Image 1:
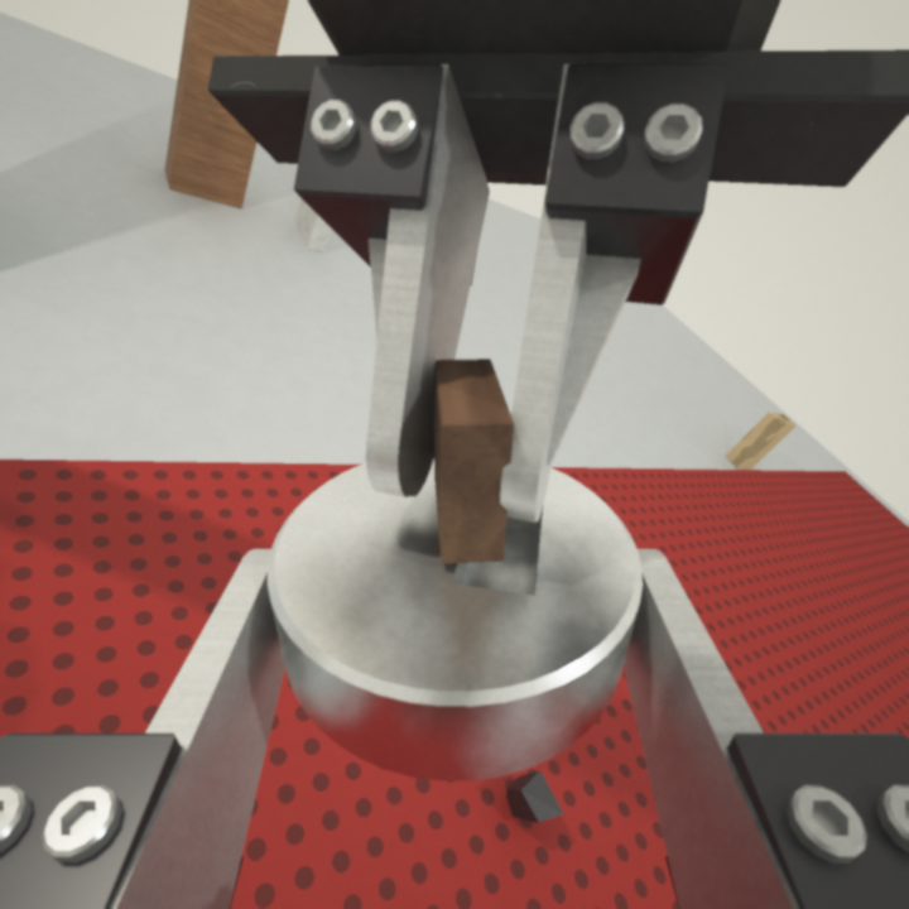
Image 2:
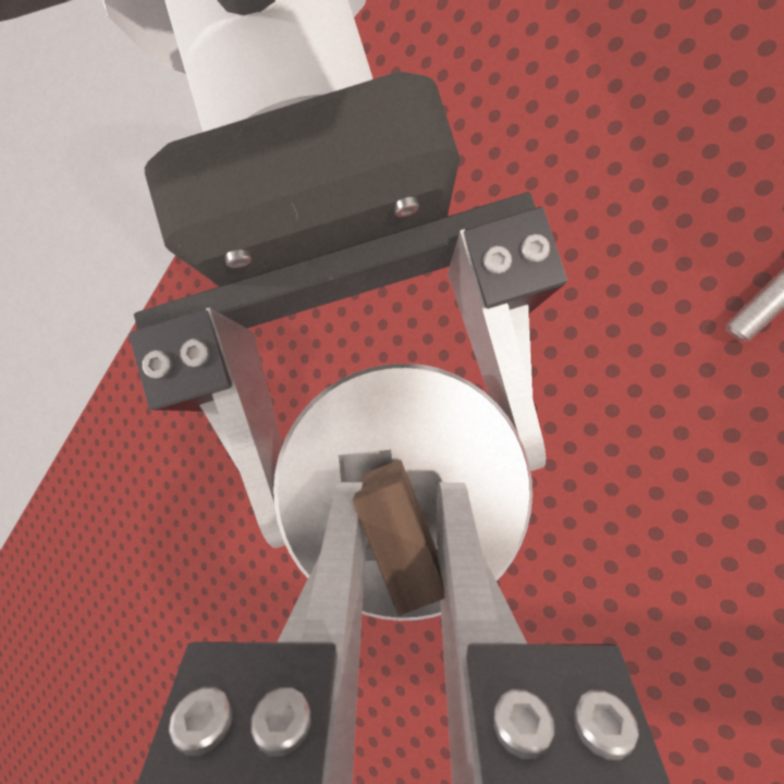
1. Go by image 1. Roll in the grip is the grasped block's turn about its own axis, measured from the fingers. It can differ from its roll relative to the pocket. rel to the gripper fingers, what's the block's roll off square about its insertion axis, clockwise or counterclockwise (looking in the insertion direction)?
counterclockwise
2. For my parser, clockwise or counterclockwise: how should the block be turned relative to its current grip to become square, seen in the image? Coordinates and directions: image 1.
clockwise
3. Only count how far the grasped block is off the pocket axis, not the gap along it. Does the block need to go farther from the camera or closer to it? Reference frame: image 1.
Closer to the camera, by 2 mm.
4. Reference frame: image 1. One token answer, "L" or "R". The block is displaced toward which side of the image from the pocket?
L
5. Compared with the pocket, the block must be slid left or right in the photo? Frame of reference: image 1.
Right
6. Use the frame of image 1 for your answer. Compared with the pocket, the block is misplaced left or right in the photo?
Left
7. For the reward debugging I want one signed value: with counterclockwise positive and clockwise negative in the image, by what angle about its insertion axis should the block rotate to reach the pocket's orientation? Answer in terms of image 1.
-15°
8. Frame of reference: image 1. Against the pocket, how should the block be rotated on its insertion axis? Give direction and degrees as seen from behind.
Clockwise 15°
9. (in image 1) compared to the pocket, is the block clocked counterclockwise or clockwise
counterclockwise
